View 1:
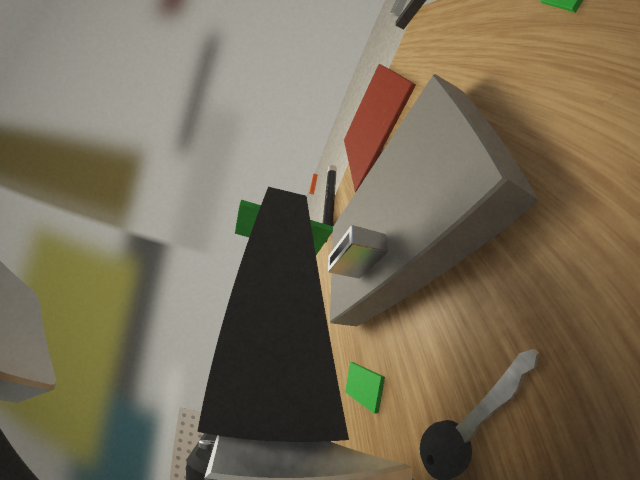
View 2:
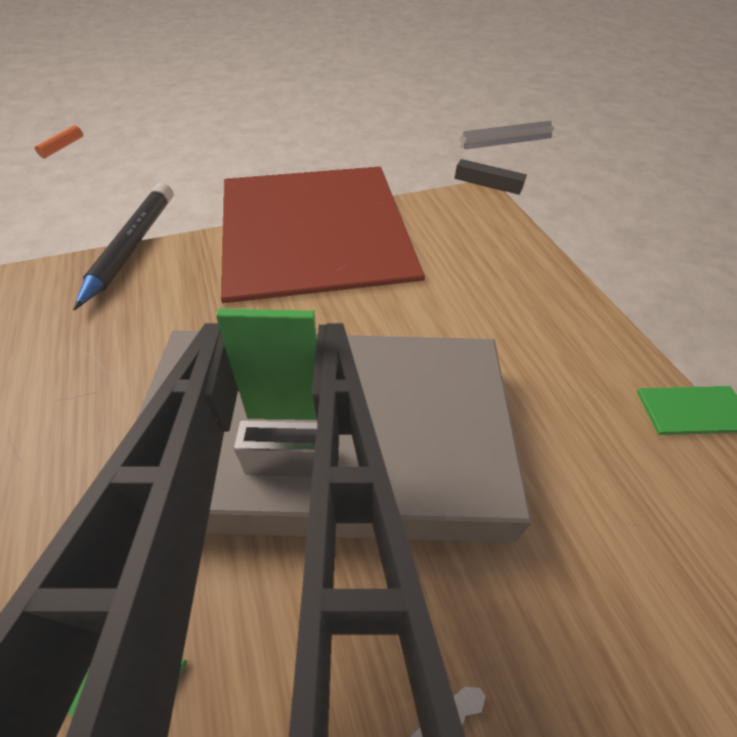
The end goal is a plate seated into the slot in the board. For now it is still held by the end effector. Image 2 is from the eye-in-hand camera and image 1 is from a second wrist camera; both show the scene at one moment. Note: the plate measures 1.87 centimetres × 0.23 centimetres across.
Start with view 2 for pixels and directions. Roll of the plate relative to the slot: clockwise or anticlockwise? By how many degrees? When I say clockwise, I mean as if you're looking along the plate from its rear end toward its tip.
1.3 deg anticlockwise

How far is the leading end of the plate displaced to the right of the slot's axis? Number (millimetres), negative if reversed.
+1.4

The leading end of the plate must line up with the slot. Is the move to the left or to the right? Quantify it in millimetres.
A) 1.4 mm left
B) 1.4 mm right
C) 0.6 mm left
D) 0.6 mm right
A

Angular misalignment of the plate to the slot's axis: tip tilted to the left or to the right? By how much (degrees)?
1.5 deg left

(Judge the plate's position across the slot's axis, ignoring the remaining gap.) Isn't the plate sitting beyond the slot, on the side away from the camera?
Yes

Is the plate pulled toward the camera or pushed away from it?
pushed

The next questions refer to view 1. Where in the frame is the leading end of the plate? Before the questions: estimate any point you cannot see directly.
(324, 242)

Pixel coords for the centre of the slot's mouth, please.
(338, 250)

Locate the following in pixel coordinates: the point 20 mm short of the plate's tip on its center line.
(275, 228)

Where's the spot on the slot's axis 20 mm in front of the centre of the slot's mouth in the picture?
(290, 239)

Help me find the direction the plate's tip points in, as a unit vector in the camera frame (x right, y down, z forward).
[0.93, 0.27, 0.26]

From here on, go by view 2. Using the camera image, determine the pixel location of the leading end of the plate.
(285, 416)

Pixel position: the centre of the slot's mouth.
(284, 435)

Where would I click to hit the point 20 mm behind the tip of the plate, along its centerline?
(275, 364)

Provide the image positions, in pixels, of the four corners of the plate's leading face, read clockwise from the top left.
(248, 411), (322, 413), (322, 420), (247, 419)

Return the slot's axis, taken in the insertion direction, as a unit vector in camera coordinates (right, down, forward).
[-0.01, 0.62, 0.78]

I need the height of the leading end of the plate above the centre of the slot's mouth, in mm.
6.7

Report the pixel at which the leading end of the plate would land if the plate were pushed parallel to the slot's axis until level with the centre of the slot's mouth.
(288, 430)

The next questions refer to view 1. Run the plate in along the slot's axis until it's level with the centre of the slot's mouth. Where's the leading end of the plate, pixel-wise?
(339, 245)
